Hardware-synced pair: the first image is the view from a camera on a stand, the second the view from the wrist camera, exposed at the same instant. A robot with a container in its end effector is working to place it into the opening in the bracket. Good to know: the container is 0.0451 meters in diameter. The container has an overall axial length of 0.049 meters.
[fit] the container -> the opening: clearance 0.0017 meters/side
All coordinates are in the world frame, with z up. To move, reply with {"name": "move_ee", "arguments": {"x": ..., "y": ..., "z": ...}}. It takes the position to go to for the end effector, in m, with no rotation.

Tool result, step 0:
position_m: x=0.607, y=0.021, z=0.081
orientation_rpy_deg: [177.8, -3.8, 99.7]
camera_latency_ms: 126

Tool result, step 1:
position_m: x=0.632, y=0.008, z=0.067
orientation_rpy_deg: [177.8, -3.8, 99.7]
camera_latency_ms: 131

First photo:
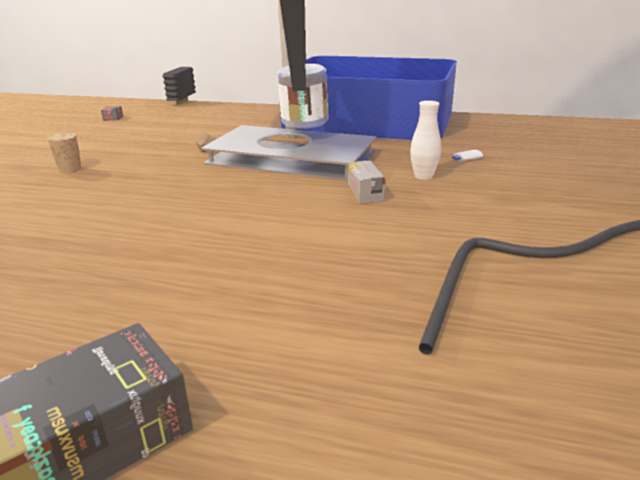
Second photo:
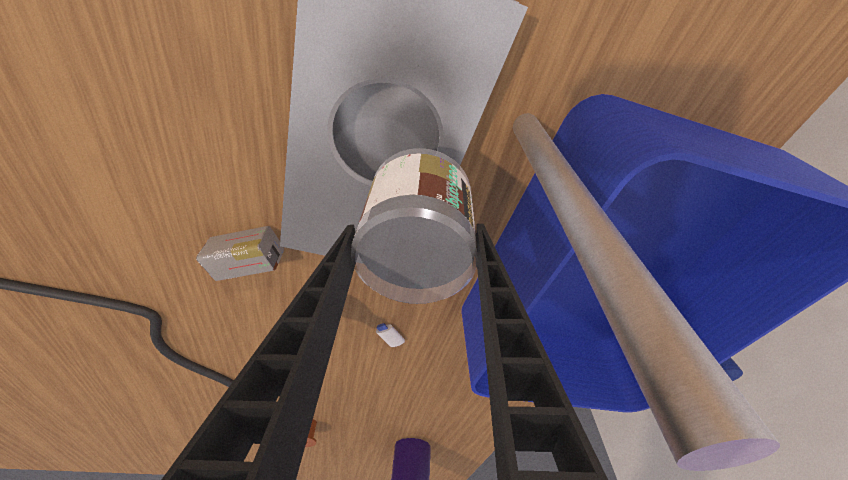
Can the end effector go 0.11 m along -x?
{"name": "move_ee", "arguments": {"x": 0.522, "y": 0.008, "z": 0.067}}
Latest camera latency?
131 ms
